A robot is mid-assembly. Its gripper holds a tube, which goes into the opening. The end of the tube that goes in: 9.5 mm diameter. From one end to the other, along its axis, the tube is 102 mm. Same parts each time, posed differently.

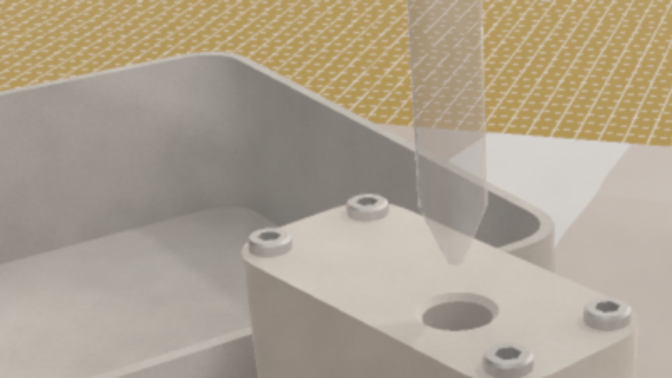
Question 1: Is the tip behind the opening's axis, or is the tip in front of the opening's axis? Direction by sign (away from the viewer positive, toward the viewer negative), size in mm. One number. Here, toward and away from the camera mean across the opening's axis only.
0.0
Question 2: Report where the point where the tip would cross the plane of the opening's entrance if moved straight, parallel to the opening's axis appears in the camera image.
[457, 311]
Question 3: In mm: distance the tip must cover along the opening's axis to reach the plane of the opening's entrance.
7.8 mm

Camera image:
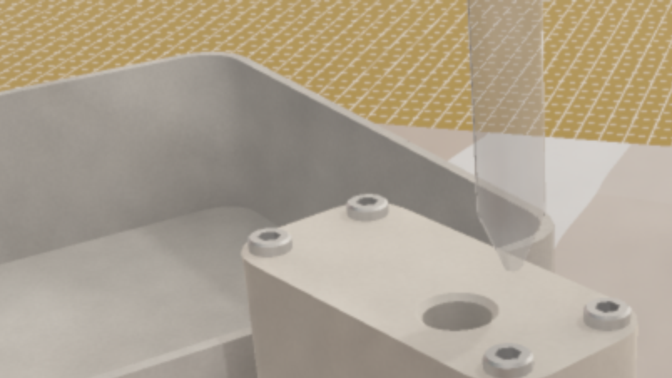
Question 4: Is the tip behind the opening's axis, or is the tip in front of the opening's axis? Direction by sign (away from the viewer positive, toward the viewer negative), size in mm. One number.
-1.1
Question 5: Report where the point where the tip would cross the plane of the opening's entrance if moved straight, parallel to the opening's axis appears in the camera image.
[513, 313]
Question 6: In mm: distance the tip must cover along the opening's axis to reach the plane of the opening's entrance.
7.2 mm

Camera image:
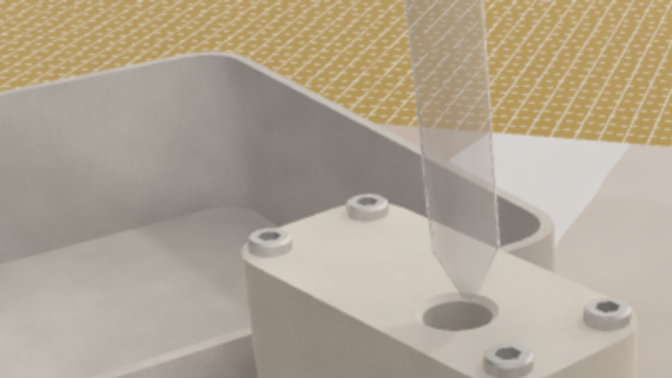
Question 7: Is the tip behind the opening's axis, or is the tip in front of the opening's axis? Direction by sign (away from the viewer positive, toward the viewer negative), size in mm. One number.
-0.8
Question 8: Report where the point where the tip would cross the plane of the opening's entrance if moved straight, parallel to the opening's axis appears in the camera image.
[470, 313]
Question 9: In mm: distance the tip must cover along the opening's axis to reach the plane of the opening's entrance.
2.9 mm

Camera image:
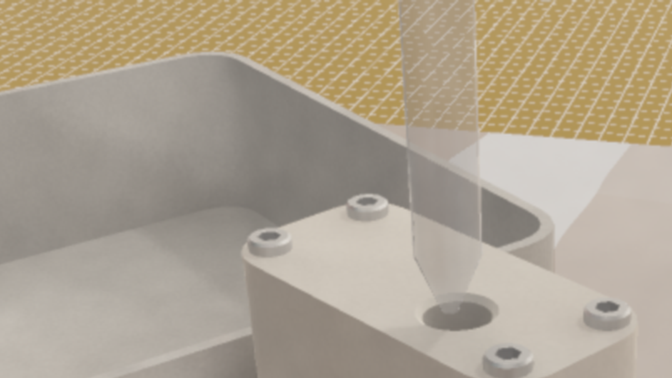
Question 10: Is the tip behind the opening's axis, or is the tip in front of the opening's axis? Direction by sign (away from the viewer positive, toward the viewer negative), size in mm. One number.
-3.9
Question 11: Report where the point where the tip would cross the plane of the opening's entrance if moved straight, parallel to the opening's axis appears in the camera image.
[450, 323]
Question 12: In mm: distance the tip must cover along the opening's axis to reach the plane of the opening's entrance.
2.2 mm

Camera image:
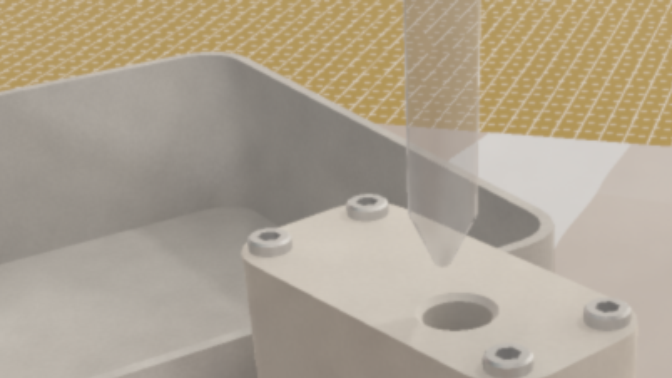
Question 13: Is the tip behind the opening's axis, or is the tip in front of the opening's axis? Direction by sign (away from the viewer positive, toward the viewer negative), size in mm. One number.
+1.0
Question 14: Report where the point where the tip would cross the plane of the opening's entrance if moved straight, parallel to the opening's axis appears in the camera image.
[444, 308]
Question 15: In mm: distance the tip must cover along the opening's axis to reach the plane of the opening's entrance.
7.3 mm

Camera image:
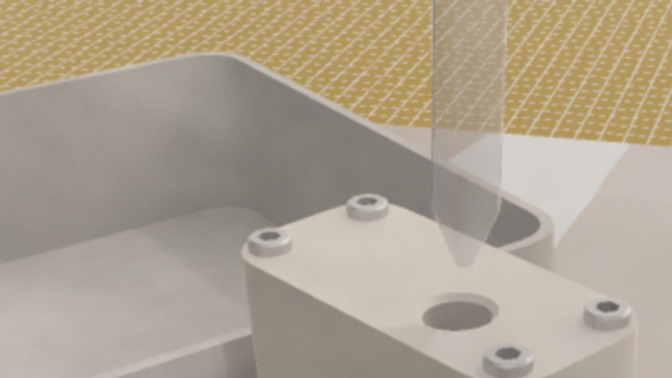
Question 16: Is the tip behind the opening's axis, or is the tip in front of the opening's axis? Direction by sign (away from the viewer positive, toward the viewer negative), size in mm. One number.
-0.9
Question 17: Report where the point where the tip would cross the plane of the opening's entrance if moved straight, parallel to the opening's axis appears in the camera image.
[466, 313]
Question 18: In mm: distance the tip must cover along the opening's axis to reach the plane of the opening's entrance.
7.8 mm
